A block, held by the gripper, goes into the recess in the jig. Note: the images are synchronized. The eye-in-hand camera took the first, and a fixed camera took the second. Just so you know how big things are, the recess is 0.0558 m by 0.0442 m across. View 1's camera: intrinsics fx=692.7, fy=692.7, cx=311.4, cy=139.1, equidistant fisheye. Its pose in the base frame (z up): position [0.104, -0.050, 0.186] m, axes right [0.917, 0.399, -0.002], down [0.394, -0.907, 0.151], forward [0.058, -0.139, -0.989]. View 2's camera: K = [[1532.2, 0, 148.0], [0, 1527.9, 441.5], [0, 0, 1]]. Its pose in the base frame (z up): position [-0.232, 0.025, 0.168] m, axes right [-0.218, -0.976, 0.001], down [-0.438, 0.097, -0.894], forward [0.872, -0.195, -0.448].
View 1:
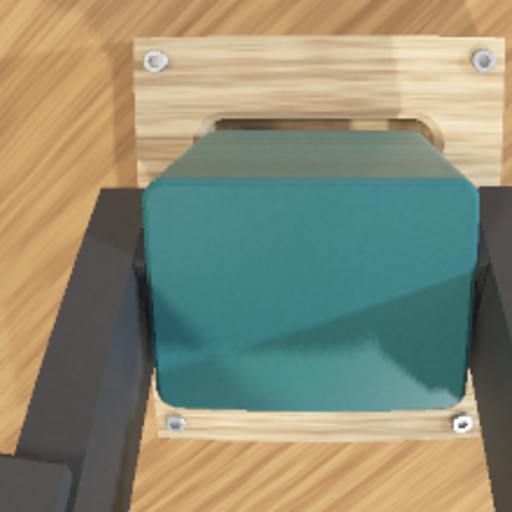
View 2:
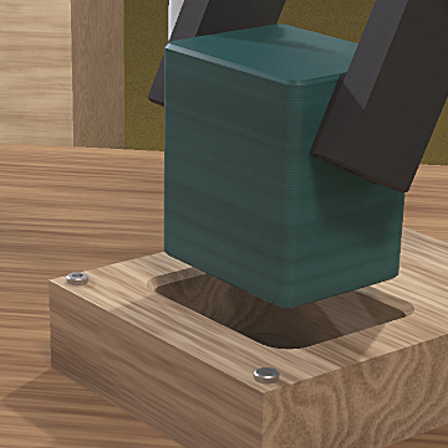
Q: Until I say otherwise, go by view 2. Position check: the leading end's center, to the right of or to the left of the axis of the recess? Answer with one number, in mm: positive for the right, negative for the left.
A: -0.1

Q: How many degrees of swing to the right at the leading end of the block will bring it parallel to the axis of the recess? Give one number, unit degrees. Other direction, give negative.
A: 0

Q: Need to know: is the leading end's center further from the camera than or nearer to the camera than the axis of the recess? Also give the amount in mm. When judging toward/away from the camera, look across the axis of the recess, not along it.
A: Nearer, 1.9 mm

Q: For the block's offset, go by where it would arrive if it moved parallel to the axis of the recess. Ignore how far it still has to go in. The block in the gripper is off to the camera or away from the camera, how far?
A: To the camera, 1.9 mm.
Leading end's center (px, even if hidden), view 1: (312, 215)
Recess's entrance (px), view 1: (318, 210)
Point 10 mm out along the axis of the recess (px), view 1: (318, 222)
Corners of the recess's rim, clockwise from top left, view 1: (200, 119), (436, 119), (429, 295), (206, 295)
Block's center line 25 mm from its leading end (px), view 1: (312, 248)
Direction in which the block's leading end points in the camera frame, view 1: [0.01, -0.15, 0.99]
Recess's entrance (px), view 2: (277, 295)
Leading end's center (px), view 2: (278, 265)
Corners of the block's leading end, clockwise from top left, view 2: (163, 253), (272, 225), (399, 277), (286, 310)
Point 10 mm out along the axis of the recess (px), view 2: (279, 259)
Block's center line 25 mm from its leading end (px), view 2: (282, 169)
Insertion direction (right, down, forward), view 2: [0.00, 0.89, 0.45]
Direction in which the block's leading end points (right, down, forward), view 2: [0.00, 0.89, 0.46]
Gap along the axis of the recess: 9.0 mm
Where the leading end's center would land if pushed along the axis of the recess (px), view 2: (277, 298)
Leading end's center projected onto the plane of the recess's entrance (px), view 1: (312, 205)

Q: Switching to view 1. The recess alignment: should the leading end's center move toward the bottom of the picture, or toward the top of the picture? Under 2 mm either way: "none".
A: none

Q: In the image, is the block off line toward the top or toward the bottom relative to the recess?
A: Toward the top

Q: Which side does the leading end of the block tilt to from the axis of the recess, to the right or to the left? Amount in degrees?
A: 0°
